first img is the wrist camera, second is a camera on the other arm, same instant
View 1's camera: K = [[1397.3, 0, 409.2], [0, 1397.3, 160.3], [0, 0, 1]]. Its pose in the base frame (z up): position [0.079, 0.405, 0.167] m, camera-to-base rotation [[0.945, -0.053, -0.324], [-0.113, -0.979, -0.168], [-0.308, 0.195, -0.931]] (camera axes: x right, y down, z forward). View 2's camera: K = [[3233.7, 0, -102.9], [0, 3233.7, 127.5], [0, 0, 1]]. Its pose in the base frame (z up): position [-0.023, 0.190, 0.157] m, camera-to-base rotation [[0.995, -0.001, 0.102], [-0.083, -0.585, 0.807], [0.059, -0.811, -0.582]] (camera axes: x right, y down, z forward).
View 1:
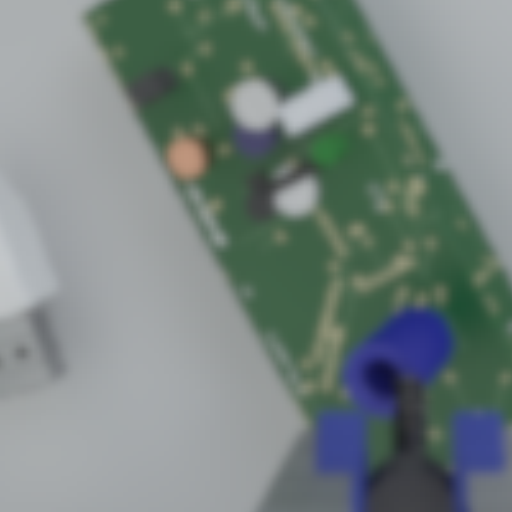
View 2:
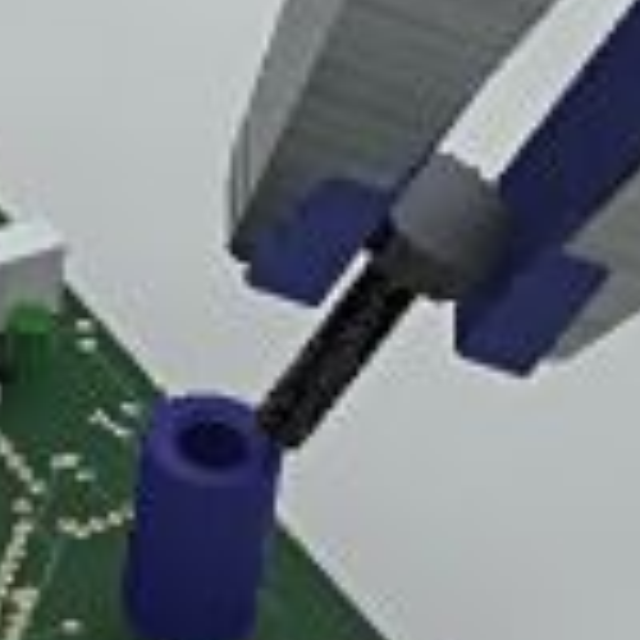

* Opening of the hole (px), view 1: [380, 380]
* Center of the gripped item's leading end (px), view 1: [409, 388]
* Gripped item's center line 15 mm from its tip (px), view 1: [409, 460]
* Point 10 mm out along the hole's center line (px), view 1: [351, 409]
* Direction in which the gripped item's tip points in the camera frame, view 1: [0.00, -0.38, 0.93]
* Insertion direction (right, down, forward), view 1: [0.31, -0.19, 0.93]
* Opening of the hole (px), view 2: [213, 439]
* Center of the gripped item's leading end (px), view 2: [279, 427]
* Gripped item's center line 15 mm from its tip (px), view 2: [382, 293]
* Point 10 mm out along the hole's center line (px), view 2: [231, 323]
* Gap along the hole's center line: 1.4 mm
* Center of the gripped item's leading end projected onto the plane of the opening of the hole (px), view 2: [276, 444]
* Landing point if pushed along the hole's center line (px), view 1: [413, 383]
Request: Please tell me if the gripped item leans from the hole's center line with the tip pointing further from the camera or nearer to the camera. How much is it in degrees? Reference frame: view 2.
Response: 8.0° further
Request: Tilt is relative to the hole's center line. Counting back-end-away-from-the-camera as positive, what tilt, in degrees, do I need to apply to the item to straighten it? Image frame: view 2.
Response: 8.0 degrees
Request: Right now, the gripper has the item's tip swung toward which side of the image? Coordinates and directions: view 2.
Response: Left
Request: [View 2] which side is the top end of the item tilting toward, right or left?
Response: right
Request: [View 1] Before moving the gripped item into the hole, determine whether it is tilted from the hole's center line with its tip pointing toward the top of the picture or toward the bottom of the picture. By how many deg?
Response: 10.4° up
